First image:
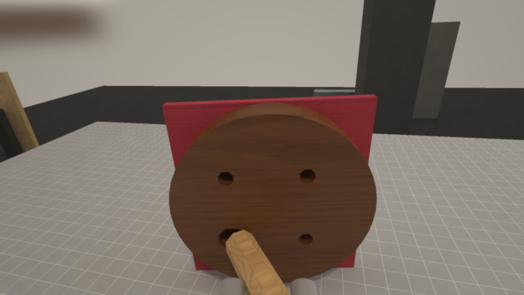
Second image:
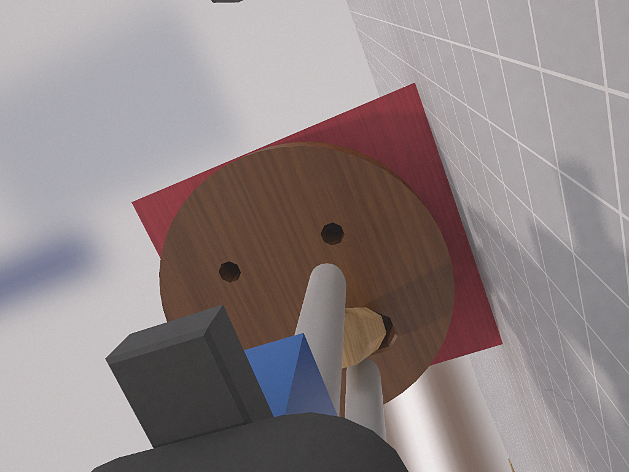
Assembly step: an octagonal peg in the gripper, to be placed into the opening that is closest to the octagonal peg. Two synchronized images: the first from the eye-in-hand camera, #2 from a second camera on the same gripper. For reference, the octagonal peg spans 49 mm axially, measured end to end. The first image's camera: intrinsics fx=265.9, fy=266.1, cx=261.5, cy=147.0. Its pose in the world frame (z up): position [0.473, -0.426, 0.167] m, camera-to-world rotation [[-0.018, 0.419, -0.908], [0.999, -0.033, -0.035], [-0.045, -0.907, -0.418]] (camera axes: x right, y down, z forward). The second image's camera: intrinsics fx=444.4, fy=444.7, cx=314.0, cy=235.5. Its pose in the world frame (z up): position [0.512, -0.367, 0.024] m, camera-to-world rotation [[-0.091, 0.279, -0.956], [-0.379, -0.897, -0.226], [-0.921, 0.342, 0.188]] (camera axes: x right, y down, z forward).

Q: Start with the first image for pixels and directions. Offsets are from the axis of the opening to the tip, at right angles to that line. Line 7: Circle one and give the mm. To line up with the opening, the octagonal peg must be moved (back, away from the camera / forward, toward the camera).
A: Back, away from the camera, 3 mm
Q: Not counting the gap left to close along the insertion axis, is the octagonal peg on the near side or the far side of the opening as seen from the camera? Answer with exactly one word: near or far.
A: near
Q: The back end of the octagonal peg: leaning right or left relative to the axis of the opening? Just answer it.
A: Right
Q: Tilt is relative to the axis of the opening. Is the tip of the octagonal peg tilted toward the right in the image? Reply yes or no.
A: no
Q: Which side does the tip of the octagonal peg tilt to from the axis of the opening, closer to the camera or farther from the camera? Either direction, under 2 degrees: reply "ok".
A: Farther
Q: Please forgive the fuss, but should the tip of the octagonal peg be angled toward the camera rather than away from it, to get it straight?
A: Yes
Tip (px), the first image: (239, 242)
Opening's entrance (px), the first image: (233, 240)
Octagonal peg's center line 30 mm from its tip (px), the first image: (260, 281)
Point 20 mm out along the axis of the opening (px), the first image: (228, 268)
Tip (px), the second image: (363, 330)
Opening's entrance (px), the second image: (373, 332)
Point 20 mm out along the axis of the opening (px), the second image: (375, 359)
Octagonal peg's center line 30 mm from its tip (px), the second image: (349, 334)
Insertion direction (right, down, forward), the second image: [0.09, -0.28, 0.96]
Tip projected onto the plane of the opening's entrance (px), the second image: (363, 325)
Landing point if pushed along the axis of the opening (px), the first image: (239, 237)
